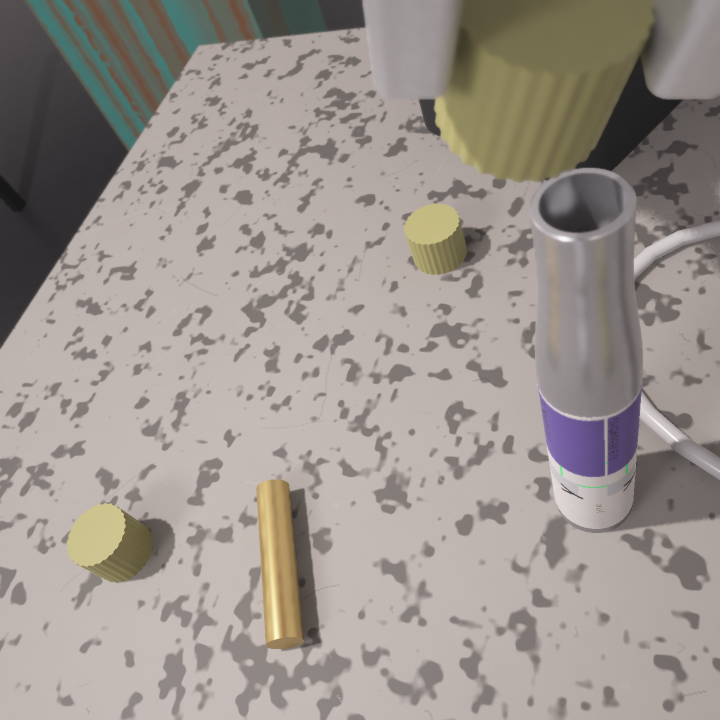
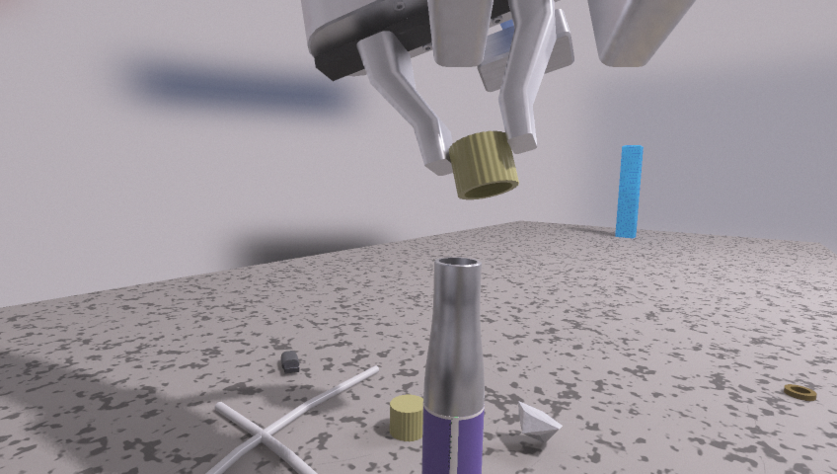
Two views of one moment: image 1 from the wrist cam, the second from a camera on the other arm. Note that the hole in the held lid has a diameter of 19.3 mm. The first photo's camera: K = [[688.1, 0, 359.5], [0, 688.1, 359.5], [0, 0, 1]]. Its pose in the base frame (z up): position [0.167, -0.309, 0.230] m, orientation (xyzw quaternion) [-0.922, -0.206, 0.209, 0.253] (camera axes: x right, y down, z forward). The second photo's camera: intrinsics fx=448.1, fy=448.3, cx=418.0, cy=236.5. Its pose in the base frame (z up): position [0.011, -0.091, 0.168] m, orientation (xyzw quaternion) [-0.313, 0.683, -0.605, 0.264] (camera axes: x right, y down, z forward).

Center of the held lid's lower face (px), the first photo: (517, 113)
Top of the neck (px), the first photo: (581, 202)
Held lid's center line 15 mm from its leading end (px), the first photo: (542, 29)
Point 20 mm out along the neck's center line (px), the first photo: (577, 110)
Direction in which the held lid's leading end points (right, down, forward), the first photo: [0.00, 0.38, 0.93]
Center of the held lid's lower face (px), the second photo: (488, 190)
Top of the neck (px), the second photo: (457, 261)
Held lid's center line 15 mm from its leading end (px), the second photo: (480, 155)
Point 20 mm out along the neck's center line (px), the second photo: (459, 210)
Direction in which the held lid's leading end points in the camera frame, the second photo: [0.17, 0.97, -0.17]
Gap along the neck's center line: 27.9 mm
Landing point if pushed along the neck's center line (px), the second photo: (485, 259)
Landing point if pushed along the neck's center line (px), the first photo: (533, 243)
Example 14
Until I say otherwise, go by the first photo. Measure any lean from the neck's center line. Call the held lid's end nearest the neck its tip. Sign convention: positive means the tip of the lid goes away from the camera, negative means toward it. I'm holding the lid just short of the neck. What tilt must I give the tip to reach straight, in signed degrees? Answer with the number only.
-12
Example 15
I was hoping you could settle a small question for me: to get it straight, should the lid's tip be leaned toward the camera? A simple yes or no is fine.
Yes
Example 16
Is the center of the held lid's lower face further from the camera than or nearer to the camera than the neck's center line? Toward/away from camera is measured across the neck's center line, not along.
Nearer
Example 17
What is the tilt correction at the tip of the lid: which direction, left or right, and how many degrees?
Right, 17°
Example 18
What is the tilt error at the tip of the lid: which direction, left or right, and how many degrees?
Left, 17°
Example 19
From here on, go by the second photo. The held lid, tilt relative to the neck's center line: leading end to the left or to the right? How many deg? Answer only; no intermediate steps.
Right, 13°
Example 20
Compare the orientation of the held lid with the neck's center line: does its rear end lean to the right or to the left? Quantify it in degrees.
Left, 13°
